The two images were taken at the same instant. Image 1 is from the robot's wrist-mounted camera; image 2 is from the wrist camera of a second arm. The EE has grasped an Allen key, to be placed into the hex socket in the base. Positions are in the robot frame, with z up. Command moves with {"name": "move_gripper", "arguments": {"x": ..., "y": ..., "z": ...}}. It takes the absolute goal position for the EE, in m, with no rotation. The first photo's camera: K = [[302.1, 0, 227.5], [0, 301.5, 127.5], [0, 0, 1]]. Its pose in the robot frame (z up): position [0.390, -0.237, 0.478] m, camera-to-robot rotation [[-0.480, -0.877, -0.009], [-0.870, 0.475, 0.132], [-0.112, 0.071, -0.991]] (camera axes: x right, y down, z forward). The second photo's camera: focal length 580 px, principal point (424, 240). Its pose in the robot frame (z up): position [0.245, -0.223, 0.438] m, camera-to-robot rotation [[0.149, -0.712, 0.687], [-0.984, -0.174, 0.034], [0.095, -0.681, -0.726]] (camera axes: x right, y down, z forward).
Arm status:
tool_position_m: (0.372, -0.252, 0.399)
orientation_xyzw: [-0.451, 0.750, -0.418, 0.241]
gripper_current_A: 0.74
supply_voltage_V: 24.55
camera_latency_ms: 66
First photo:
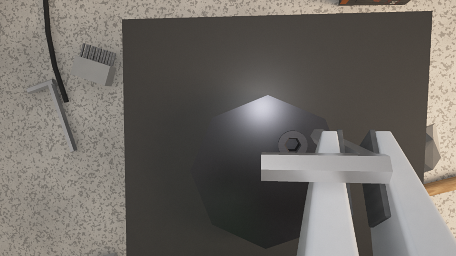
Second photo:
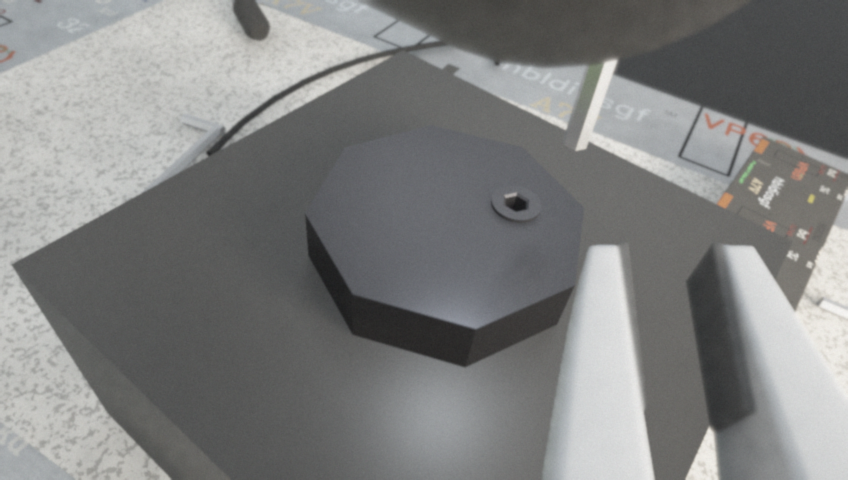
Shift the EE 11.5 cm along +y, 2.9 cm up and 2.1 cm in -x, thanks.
{"name": "move_gripper", "arguments": {"x": 0.351, "y": -0.137, "z": 0.428}}
